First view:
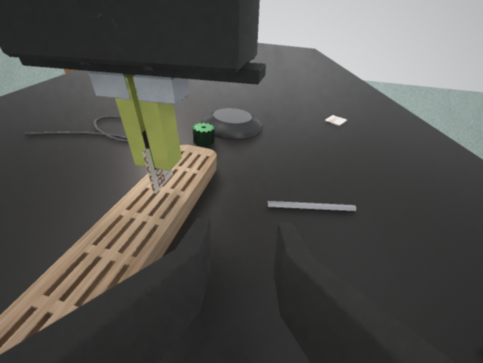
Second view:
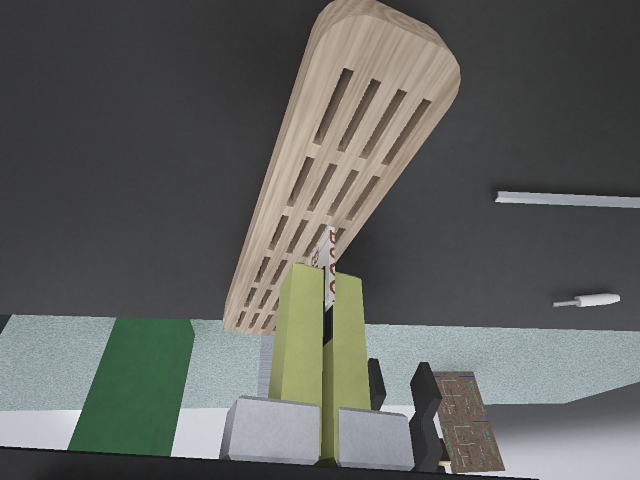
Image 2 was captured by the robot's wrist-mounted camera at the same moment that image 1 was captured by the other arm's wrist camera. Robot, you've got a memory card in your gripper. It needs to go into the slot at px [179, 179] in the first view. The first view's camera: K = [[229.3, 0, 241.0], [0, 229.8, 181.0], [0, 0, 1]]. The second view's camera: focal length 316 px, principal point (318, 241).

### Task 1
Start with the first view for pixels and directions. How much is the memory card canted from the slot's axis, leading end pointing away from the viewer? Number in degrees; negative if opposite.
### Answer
-2

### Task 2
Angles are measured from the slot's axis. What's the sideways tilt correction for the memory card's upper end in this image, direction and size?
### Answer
Right, 3°

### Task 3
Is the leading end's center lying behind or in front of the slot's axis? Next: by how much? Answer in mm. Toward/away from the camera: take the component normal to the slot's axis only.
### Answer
16 mm in front

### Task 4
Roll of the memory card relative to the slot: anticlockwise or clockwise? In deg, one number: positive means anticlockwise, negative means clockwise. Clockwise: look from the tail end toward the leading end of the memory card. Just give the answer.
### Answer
0
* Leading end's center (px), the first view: (163, 183)
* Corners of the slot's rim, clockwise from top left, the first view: (184, 170), (187, 171), (173, 188), (170, 188)
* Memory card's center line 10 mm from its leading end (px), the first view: (161, 171)
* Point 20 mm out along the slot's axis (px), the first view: (177, 158)
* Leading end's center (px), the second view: (320, 244)
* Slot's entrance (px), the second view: (341, 195)
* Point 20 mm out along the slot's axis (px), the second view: (346, 235)
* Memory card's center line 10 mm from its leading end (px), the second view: (319, 264)
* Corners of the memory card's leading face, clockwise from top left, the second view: (329, 225), (334, 227), (312, 261), (308, 260)
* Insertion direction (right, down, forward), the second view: [-0.04, -0.79, 0.62]
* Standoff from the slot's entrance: 10 mm
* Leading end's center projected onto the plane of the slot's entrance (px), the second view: (319, 226)
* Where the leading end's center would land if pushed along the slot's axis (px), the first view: (165, 193)
